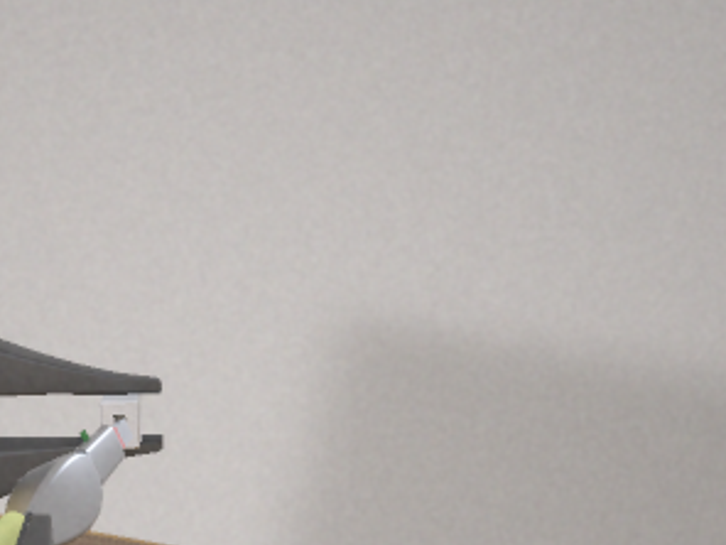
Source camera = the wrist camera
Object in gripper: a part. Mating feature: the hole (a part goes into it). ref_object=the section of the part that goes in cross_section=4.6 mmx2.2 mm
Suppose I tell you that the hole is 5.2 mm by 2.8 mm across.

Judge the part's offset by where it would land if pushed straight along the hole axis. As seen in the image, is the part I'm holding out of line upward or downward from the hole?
upward
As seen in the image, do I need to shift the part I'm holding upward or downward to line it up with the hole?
downward
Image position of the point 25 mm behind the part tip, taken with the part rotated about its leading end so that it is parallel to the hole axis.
(118, 457)
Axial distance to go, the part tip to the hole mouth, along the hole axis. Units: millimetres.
Can't tell exactly when looking along the axis: about 0 to 13 mm. A look from the side would settle it.
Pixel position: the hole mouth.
(119, 425)
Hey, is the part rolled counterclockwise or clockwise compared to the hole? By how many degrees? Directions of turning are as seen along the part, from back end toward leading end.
Can't tell exactly from this view: somewhere between 11 deg counterclockwise and 40 deg counterclockwise. A closer look or another angle would help.
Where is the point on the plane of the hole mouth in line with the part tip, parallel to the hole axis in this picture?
(126, 420)
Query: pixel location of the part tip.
(124, 429)
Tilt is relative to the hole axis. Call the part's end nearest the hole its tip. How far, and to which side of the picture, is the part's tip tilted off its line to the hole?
9° to the right
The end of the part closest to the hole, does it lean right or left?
It leans right.
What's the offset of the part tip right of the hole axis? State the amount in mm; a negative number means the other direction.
+1.6
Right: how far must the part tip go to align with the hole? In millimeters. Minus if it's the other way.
-1.6
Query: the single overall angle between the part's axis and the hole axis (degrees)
9 deg
